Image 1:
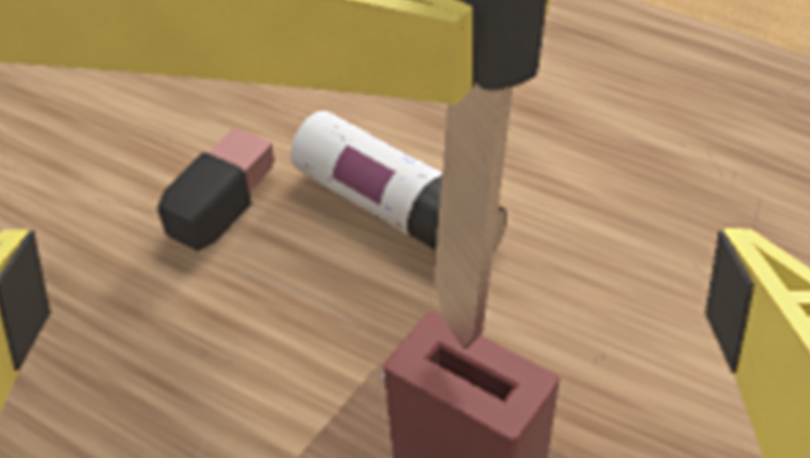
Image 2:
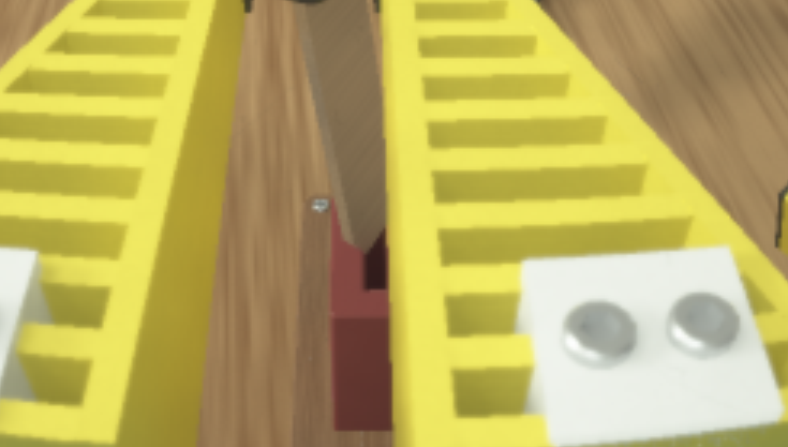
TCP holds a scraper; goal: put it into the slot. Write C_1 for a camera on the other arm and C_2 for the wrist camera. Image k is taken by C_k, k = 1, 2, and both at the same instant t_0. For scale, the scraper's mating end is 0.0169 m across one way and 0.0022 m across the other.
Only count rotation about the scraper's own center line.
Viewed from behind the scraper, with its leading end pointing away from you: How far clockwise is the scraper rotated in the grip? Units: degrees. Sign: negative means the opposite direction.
29.9

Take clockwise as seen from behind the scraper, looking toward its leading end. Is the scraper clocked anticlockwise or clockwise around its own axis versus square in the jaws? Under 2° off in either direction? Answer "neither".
clockwise

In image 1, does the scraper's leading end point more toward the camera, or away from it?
away

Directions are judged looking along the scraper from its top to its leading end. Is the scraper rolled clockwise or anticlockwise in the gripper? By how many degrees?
clockwise, 29.9°
